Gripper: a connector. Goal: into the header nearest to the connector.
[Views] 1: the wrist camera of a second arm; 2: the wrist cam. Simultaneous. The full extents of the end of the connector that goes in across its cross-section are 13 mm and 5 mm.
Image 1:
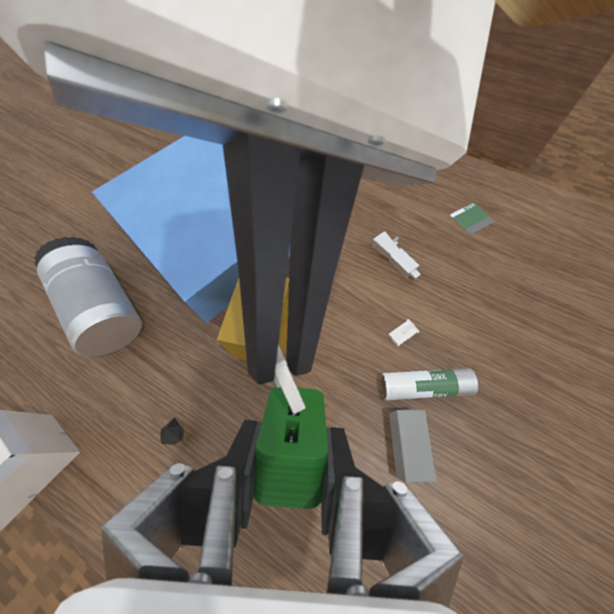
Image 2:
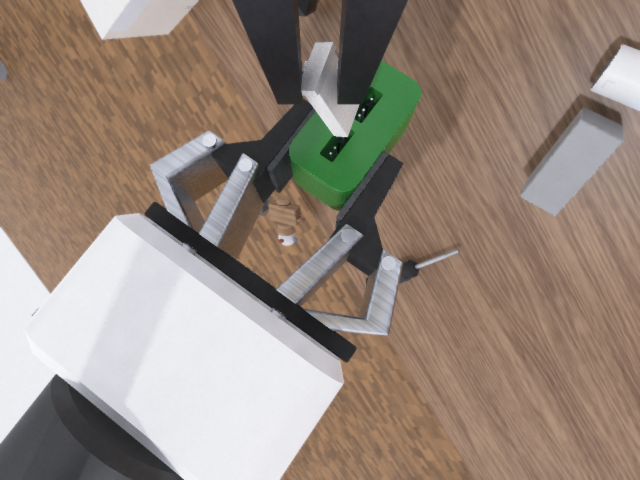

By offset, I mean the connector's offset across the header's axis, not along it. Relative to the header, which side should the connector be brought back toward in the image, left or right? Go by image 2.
Left

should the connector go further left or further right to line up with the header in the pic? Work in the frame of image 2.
further left

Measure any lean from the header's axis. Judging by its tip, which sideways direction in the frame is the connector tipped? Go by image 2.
Right

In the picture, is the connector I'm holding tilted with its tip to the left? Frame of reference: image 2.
No

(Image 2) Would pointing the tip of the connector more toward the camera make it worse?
Yes

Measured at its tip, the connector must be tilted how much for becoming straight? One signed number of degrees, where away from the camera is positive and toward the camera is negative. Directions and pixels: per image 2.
+4.5°

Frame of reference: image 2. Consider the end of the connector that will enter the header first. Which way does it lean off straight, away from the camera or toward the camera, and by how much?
Toward the camera, 4.5°

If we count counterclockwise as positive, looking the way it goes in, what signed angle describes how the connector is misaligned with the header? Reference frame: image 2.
15.8°

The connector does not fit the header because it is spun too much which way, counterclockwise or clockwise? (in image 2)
counterclockwise

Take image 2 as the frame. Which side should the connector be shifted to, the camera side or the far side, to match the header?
The camera side, 3 mm.

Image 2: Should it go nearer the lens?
Yes

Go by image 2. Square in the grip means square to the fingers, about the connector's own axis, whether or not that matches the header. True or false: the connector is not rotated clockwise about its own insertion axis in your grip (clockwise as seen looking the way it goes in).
False
